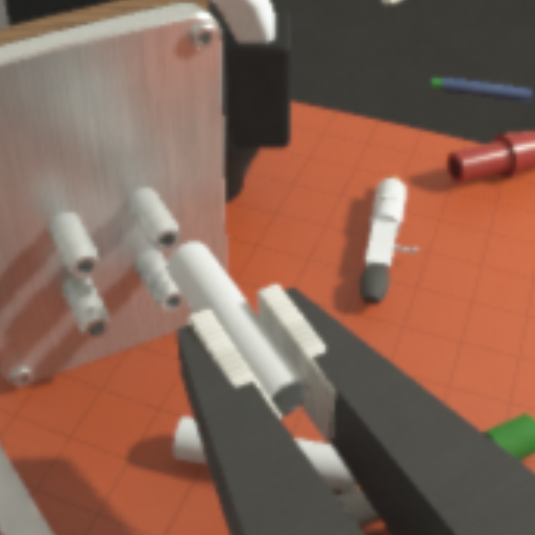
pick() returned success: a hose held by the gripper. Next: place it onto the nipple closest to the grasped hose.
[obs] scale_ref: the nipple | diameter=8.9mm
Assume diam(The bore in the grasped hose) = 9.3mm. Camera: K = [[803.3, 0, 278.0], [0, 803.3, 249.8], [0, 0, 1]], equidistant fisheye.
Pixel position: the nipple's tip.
[167, 240]
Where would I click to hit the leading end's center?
[187, 260]
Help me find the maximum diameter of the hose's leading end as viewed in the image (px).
46
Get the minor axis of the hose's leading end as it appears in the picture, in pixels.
32
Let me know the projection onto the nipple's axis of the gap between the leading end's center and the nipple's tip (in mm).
7.2
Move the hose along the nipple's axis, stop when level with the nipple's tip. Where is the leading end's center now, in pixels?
[175, 243]
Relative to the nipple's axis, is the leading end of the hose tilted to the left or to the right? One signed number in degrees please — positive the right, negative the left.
-1
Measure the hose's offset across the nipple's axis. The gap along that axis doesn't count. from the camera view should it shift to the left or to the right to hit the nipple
to the left
